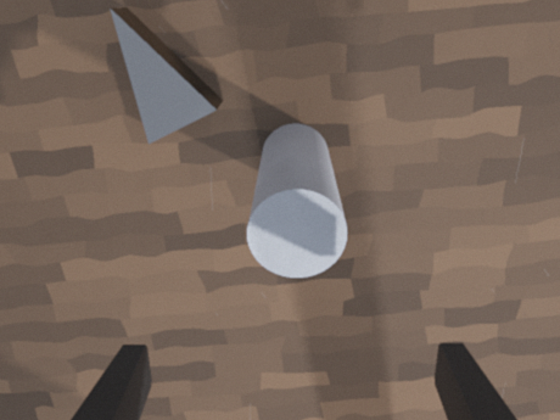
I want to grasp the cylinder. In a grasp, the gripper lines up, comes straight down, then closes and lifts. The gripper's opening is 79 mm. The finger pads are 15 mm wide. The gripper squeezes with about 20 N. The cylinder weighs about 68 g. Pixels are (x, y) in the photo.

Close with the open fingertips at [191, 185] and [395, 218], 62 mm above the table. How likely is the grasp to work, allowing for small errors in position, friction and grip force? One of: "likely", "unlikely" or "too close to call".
likely
